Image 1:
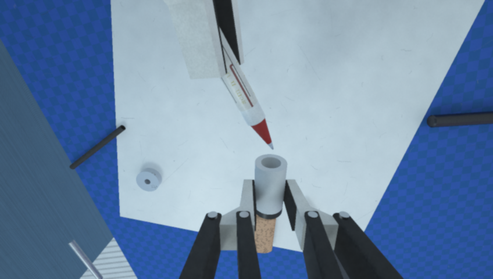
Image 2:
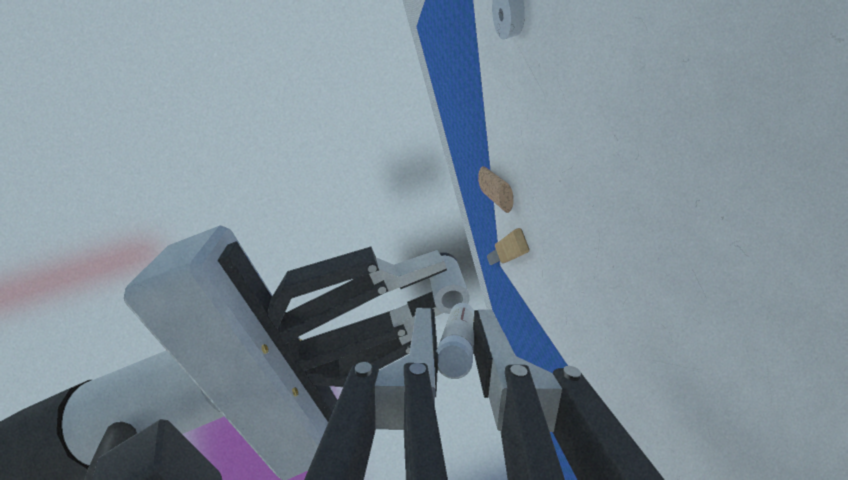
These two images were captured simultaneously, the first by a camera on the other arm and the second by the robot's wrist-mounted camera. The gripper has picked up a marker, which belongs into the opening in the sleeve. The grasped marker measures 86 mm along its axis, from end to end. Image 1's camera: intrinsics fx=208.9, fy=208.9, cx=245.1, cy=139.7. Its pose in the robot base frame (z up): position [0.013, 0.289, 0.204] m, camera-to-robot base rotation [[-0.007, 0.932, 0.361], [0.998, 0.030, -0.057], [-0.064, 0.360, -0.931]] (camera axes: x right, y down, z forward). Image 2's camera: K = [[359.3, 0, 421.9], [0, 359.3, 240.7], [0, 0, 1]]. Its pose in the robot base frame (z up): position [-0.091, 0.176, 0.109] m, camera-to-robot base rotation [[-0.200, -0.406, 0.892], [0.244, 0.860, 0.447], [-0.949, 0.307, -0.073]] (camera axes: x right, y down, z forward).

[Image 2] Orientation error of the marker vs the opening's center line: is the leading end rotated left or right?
Right
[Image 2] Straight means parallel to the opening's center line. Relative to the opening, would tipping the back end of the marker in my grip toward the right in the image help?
Yes
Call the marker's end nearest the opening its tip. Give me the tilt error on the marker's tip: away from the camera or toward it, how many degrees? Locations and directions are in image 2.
Away from the camera, 28°
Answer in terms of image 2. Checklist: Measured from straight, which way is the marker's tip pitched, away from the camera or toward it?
The tip is pitched 28° away from the camera.
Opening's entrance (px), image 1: (271, 162)
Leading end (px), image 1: (273, 149)
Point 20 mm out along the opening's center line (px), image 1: (273, 133)
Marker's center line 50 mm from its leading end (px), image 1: (233, 78)
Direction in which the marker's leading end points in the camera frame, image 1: [0.47, 0.73, 0.50]
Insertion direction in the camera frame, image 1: [0.00, 0.89, 0.46]
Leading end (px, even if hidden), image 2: (464, 305)
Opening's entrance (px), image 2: (452, 299)
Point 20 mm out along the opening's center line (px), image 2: (458, 322)
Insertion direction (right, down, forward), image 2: [-0.09, -0.44, 0.89]
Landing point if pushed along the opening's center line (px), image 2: (462, 298)
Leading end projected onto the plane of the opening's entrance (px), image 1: (272, 157)
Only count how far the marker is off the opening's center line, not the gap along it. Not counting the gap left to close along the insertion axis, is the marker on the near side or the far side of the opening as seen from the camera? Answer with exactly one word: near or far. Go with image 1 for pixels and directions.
far
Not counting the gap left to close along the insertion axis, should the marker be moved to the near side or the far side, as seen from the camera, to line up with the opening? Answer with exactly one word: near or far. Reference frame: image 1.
near
